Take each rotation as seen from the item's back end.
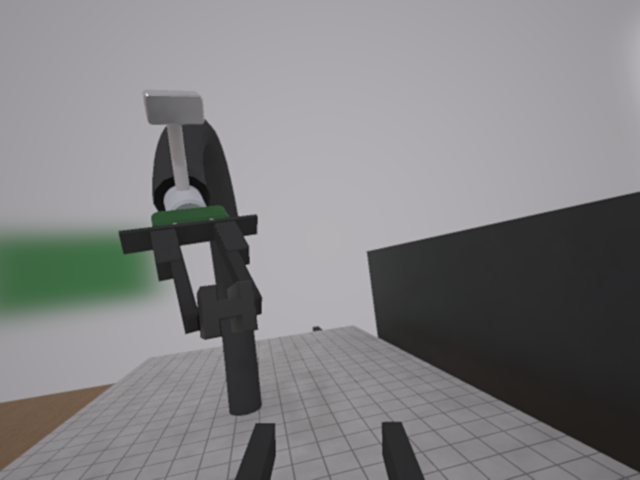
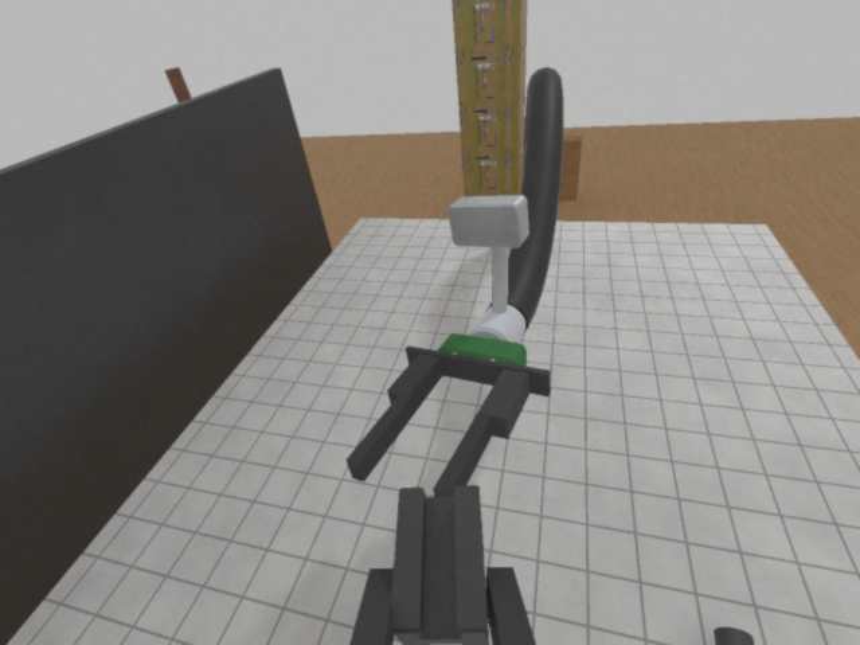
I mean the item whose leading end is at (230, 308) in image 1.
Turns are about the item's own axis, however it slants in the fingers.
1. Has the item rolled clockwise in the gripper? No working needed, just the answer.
no
